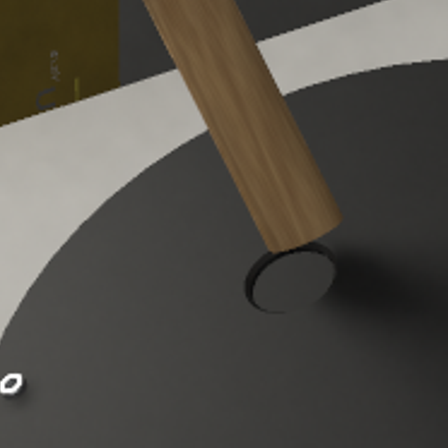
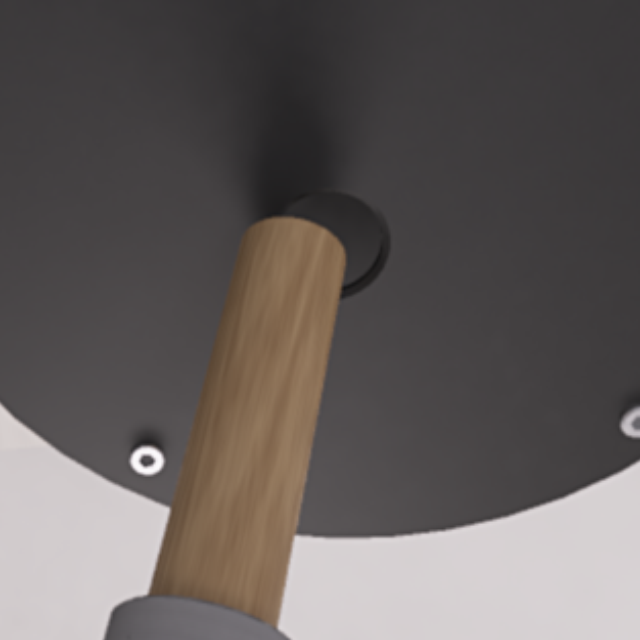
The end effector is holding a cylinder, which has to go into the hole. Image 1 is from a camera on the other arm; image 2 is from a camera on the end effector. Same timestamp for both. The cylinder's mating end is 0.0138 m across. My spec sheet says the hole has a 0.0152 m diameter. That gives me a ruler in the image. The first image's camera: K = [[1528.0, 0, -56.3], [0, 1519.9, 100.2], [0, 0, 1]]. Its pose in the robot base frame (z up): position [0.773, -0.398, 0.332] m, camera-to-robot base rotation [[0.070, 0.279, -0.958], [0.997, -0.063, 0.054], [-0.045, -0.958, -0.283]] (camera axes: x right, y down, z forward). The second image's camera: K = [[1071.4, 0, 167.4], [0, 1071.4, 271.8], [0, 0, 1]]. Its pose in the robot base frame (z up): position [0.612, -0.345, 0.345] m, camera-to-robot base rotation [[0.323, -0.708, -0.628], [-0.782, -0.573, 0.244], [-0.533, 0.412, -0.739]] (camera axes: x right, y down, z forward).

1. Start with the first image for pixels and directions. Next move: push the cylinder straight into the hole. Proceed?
No. Tilt the cylinder's back end 29° toward the camera, pivoting on its leading end. Shift the cylinder 5.8 mm left and 0.5 mm toward the camera. Then slide it straight in.
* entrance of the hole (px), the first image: [290, 276]
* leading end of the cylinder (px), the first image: [305, 233]
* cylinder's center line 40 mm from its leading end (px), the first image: [202, 27]
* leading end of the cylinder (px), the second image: [292, 253]
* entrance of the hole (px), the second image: [328, 245]
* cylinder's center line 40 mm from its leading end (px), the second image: [229, 533]
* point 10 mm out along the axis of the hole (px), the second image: [337, 277]
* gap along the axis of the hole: 6.9 mm
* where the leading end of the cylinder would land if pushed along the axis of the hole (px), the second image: [288, 232]
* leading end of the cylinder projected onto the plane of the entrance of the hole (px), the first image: [319, 260]

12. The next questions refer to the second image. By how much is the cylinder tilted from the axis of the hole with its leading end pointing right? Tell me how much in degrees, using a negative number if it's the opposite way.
+19

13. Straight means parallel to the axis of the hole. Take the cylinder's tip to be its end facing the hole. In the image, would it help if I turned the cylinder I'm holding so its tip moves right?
No
